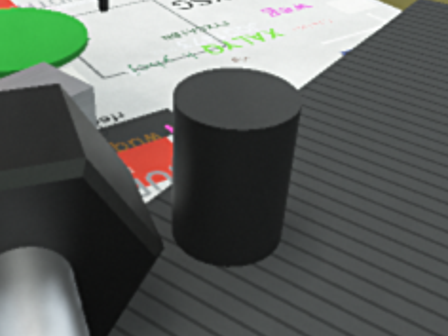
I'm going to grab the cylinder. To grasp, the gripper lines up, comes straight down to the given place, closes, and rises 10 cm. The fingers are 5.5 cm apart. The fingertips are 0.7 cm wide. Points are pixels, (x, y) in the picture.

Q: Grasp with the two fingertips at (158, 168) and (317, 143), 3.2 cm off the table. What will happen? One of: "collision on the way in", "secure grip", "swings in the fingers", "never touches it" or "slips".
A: secure grip
